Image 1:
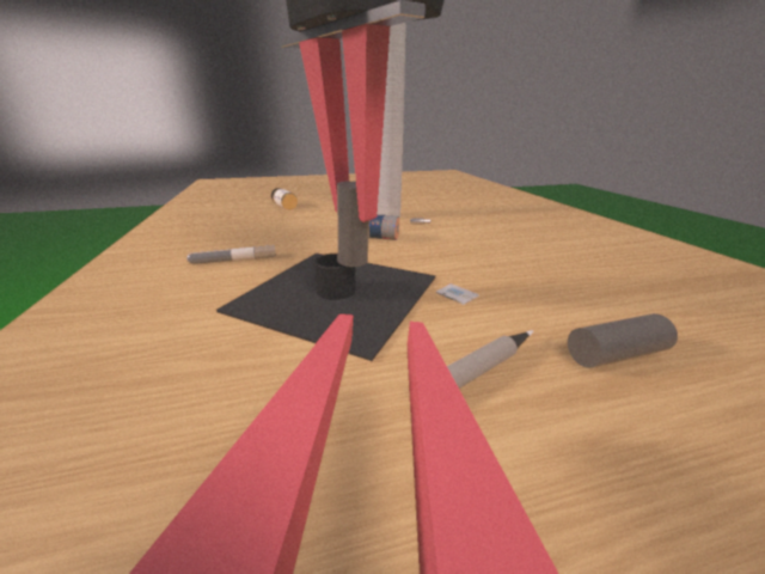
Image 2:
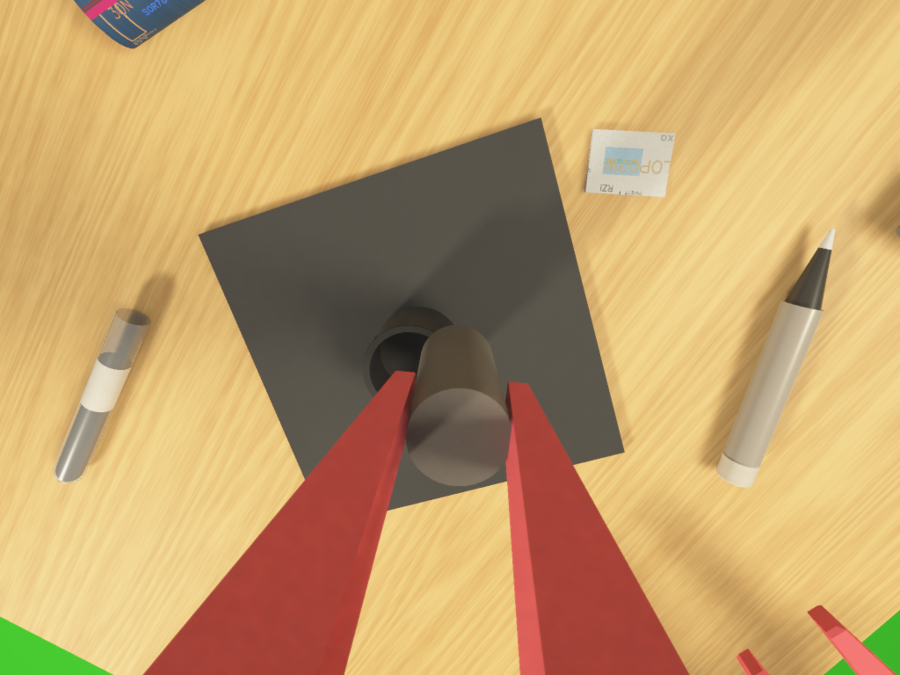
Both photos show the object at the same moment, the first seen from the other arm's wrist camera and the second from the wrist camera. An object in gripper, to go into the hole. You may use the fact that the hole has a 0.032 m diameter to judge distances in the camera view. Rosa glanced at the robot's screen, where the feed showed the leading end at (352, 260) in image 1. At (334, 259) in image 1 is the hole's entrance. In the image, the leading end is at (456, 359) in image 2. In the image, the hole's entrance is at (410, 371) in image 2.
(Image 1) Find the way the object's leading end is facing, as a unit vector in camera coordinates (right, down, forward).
[-0.05, 0.87, 0.49]
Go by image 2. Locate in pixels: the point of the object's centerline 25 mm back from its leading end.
(457, 382)
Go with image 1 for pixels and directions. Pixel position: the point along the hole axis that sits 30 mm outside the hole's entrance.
(332, 228)
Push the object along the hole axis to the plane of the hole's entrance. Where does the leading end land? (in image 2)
(456, 357)
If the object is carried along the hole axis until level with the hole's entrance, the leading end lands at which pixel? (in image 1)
(353, 263)
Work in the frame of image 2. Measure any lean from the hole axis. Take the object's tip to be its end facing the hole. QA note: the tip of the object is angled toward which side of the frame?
Left
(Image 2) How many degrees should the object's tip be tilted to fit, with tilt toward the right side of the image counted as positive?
2.7°
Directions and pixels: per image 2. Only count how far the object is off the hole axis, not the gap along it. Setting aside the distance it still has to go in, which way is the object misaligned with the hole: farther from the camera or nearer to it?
Nearer
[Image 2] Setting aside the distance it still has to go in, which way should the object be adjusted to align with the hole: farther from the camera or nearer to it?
Farther
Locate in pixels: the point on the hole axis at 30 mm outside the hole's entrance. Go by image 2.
(398, 402)
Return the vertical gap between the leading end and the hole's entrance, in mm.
3 mm
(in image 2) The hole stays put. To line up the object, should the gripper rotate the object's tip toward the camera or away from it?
Rotate the tip 1.6° toward the camera.
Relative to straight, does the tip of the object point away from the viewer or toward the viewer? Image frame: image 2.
away
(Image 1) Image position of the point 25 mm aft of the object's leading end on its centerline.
(353, 233)
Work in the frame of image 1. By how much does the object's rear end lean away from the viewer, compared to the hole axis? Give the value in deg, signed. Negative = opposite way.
-1.7
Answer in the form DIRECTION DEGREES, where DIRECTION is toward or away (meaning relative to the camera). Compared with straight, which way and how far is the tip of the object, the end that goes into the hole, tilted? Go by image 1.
away 1.7
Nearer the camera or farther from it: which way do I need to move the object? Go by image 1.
Farther from it.
